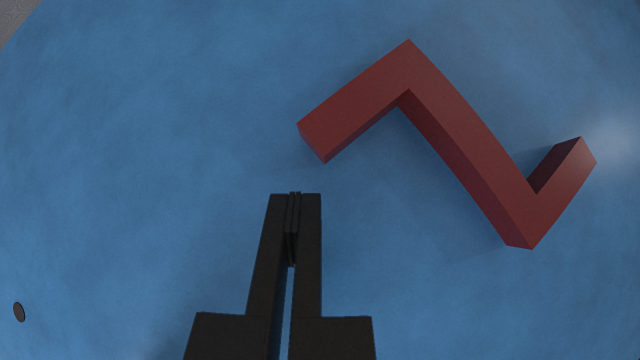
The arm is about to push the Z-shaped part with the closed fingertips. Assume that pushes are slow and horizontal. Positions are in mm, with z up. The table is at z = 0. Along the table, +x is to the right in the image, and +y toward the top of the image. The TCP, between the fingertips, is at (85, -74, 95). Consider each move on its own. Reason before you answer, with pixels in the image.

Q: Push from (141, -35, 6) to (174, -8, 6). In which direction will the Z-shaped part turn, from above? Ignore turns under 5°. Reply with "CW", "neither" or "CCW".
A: Center of mass: (467, 147)
Path: (397, 149) to (442, 110)
Looking along the push, its line passes 29 mm left of the center of mass.
Pushing on the left turns it clockwise.
Answer: CW

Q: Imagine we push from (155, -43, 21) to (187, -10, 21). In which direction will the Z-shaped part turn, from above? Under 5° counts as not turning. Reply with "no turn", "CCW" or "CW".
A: Center of mass: (467, 147)
Path: (426, 158) to (468, 107)
Looking along the push, its line passes 17 mm left of the center of mass.
Pushing on the left turns it clockwise.
Answer: CW

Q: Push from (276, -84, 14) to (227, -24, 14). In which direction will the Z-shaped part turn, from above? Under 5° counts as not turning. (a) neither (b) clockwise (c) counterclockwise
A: Center of mass: (467, 147)
Path: (569, 217) to (514, 134)
Looking along the push, its line passes 39 mm right of the center of mass.
Pushing on the right turns it counterclockwise.
Answer: c

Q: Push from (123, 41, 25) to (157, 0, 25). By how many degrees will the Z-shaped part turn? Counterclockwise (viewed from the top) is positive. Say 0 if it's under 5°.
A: Center of mass: (467, 147)
Path: (369, 30) to (425, 88)
The line of the push goes through the center of mass.
That leaves almost no lever to turn it.
Answer: 0
